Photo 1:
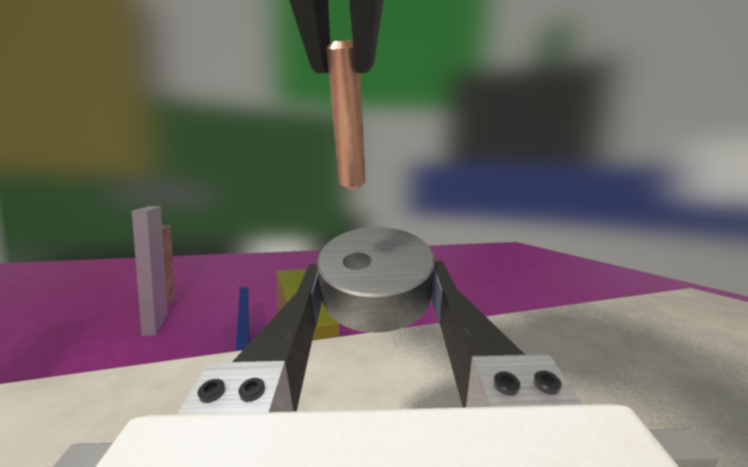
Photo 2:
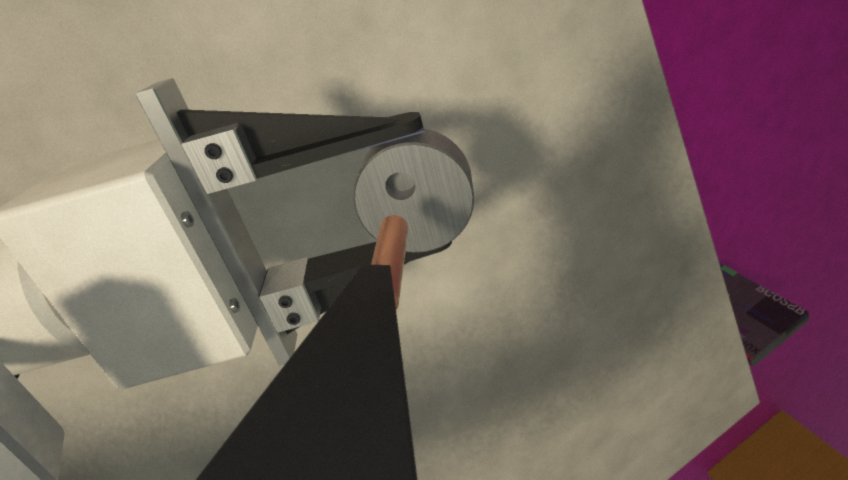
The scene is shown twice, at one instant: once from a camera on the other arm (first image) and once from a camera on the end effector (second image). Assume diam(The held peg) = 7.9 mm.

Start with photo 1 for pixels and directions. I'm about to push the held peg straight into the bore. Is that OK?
Yes. It's lined up and straight, so slide it straight in.
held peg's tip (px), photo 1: [352, 185]
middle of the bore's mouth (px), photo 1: [357, 260]
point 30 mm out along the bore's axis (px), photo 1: [352, 178]
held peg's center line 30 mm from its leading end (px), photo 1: [344, 75]
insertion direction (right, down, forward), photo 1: [0.02, 0.85, 0.53]
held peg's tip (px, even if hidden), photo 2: [394, 225]
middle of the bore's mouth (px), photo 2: [400, 186]
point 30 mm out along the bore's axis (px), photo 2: [392, 230]
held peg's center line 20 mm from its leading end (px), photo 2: [387, 263]
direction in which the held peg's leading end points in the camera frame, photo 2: [0.02, -0.50, 0.86]
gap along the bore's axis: 27.5 mm
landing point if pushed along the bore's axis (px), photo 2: [401, 186]
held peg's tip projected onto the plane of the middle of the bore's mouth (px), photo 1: [357, 260]
